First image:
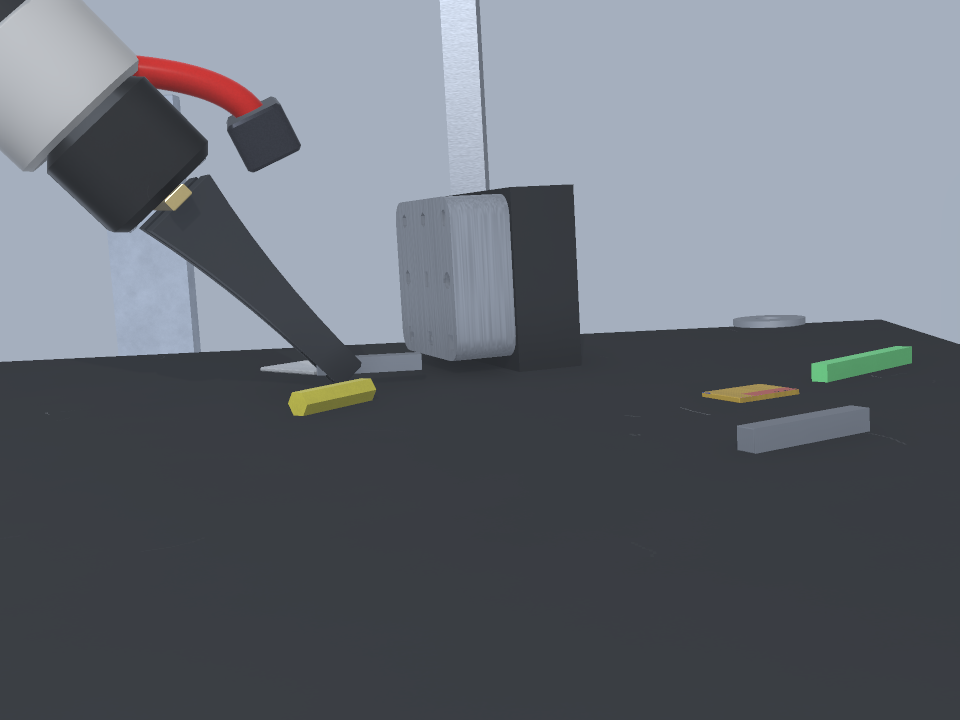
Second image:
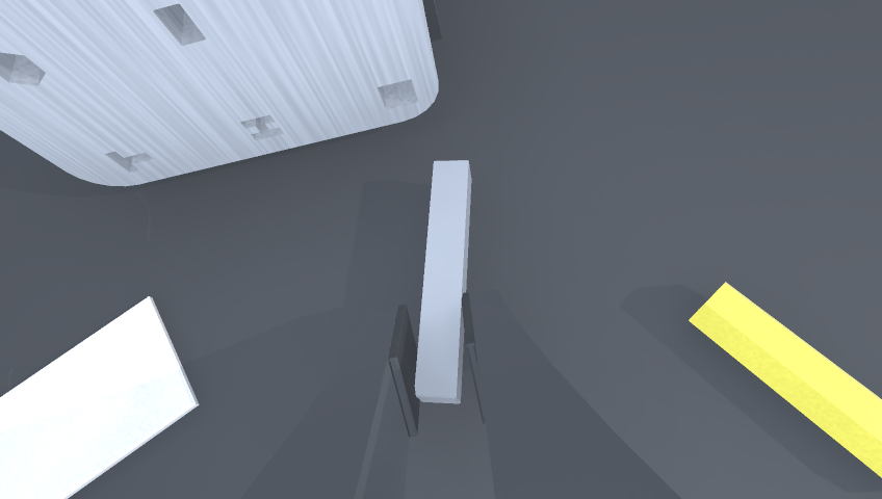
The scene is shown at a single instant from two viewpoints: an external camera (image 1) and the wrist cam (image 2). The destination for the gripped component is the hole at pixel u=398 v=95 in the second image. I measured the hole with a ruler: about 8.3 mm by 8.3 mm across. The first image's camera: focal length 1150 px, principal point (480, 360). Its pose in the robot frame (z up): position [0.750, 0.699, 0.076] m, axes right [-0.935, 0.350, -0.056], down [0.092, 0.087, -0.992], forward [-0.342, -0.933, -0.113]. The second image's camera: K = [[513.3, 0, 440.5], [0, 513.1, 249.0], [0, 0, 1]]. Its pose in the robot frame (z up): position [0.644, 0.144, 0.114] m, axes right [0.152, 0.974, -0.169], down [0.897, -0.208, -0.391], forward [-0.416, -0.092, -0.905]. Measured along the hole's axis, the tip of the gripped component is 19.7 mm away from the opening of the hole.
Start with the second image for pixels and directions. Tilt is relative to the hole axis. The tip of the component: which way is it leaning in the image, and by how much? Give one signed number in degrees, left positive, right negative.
-12.6°
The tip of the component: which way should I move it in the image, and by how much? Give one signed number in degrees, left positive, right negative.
12.6°
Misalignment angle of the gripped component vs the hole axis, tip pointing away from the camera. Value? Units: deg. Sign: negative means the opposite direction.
-0.2
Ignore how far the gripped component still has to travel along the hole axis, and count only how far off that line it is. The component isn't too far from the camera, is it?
Yes, it is.
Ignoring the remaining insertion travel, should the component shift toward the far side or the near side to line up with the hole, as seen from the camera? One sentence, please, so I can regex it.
It should shift toward the near side.
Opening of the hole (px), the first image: (450, 342)
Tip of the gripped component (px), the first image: (421, 360)
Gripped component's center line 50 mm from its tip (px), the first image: (322, 366)
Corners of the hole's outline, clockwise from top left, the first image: (447, 334), (452, 335), (453, 351), (448, 349)
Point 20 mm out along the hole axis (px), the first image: (414, 346)
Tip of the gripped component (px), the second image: (453, 169)
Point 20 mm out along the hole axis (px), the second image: (408, 163)
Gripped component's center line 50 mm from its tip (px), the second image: (438, 384)
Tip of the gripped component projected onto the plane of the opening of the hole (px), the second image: (440, 104)
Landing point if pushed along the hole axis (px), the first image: (457, 357)
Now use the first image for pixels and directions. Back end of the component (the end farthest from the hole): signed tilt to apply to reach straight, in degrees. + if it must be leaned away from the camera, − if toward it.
-12.4°
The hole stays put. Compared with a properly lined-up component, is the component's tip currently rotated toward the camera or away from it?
The tip is rotated 12.4° toward the camera.
